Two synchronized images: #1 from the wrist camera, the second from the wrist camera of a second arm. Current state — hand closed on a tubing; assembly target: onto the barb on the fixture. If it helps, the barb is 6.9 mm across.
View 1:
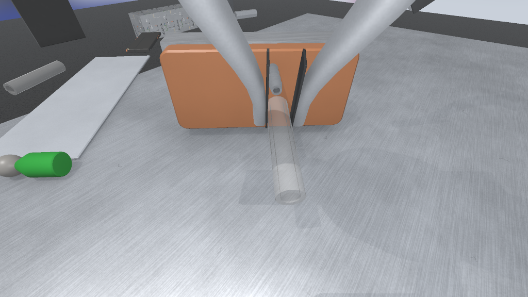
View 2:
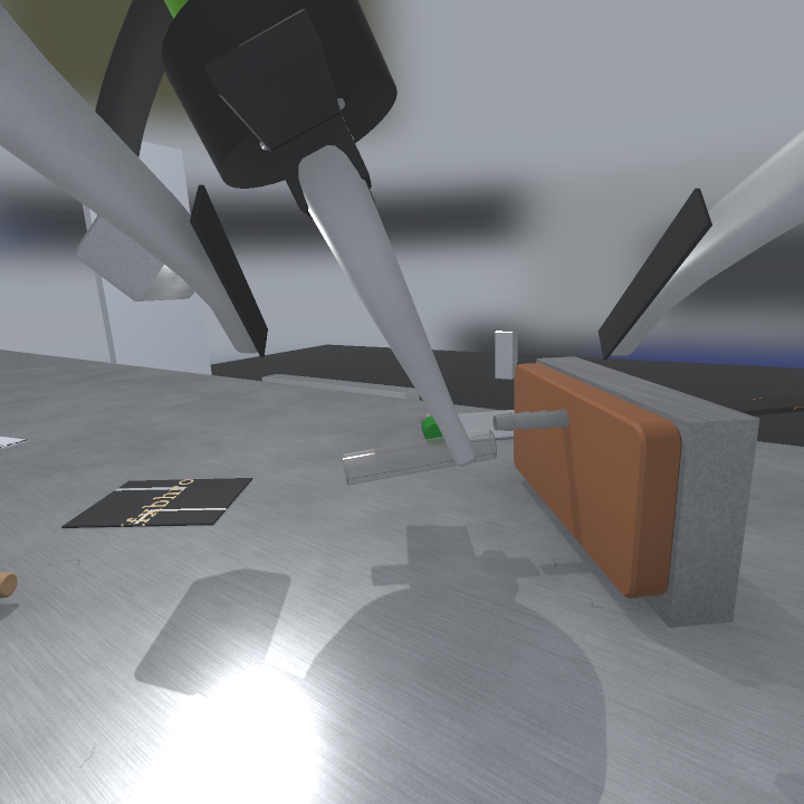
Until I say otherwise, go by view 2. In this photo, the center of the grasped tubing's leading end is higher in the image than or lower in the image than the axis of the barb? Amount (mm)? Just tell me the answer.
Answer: Lower, 7.4 mm

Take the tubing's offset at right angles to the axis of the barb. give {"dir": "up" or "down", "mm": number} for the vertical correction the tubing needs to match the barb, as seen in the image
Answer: {"dir": "up", "mm": 7.4}

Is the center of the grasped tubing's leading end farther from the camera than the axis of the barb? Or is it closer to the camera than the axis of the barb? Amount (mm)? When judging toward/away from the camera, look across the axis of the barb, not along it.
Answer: Farther, 2.2 mm

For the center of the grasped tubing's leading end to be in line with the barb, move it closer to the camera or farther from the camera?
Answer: Closer

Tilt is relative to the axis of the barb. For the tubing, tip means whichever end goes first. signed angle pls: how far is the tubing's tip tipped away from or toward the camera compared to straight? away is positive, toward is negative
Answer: -2°

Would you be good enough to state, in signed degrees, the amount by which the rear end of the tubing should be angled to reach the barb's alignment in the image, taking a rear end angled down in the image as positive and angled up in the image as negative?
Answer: -6°

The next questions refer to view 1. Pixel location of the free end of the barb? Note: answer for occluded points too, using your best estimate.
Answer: (276, 90)

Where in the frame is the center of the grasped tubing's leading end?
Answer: (276, 104)

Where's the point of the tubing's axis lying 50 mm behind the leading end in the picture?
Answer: (289, 187)

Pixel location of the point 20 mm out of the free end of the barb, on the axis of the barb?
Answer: (281, 112)

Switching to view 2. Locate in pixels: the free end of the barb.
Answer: (494, 422)

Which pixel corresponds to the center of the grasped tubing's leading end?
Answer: (492, 443)

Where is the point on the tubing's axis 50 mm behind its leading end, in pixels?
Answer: (357, 467)

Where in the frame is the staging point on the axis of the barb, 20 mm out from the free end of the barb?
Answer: (439, 426)

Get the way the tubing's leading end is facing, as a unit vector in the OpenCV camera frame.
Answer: [0.98, -0.17, 0.04]

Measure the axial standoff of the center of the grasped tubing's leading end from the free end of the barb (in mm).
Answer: 0.8 mm

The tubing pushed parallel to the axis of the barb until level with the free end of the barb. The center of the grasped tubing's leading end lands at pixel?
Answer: (494, 443)

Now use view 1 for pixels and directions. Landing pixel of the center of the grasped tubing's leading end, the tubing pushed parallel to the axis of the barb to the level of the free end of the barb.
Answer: (276, 104)
